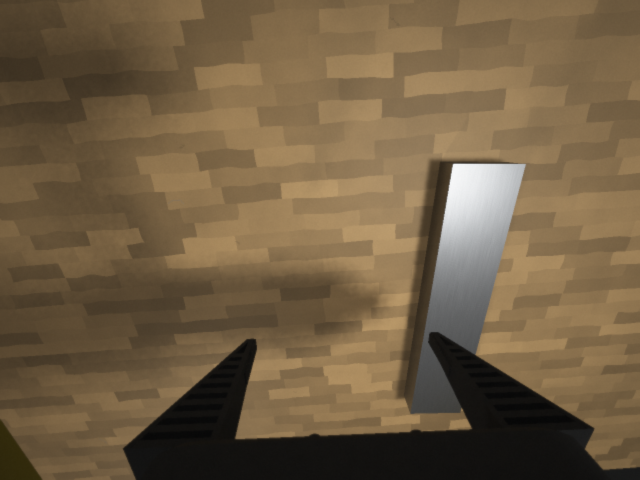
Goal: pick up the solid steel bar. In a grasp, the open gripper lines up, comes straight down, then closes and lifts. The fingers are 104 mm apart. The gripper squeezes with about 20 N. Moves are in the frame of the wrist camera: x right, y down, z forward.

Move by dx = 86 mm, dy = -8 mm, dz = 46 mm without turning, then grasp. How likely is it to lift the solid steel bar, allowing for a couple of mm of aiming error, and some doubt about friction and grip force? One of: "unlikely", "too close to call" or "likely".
likely

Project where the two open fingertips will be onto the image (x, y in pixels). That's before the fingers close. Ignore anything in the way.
(382, 310) and (515, 305)

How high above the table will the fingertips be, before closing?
6 mm

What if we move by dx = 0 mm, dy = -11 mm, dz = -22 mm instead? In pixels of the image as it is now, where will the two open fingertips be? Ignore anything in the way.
(246, 339) and (445, 332)
